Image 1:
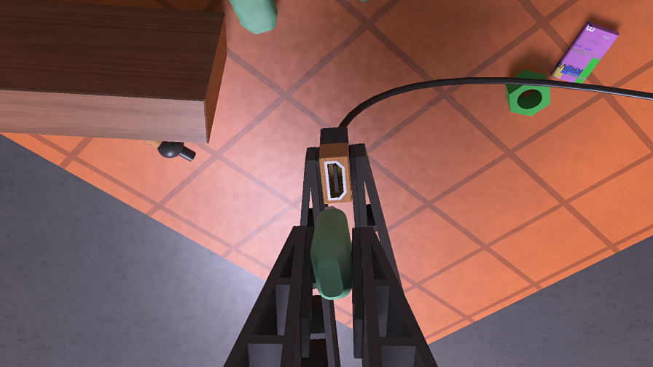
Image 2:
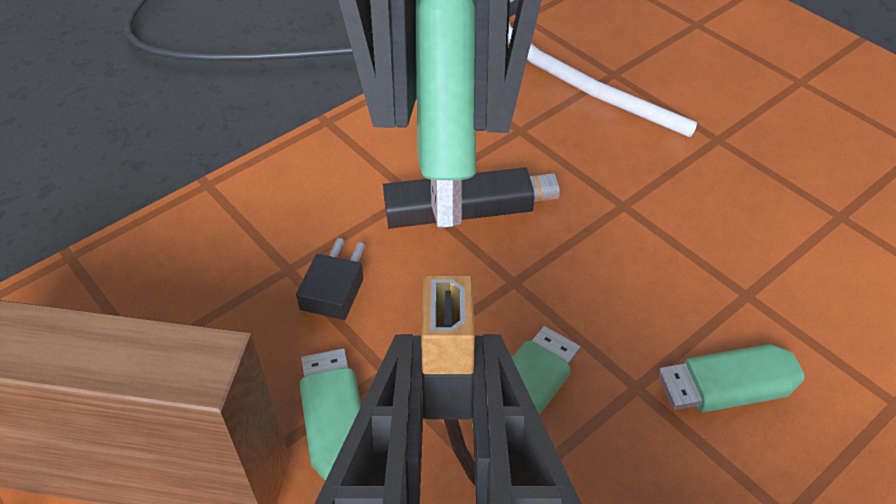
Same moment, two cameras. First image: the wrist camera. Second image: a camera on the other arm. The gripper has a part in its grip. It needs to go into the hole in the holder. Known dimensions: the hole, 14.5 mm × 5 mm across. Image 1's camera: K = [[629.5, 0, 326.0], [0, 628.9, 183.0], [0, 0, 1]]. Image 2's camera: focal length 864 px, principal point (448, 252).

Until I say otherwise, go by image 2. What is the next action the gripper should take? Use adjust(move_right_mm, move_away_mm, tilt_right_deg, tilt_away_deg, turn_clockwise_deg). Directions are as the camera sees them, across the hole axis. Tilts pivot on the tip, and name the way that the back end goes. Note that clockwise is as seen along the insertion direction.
adjust(0.3, 3.1, 0, -17, 6)
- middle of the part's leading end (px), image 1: (335, 225)
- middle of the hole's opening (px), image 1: (335, 180)
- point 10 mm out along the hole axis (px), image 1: (335, 195)
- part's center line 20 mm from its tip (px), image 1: (333, 246)
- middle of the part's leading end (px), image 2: (446, 216)
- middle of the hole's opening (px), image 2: (447, 304)
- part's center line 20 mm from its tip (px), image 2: (445, 108)
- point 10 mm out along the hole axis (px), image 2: (447, 265)
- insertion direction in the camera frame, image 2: [0.00, 0.81, 0.59]
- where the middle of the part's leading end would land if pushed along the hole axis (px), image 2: (446, 314)
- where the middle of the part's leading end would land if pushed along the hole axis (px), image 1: (335, 188)
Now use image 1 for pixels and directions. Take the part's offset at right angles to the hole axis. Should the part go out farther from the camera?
No
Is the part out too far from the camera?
Yes
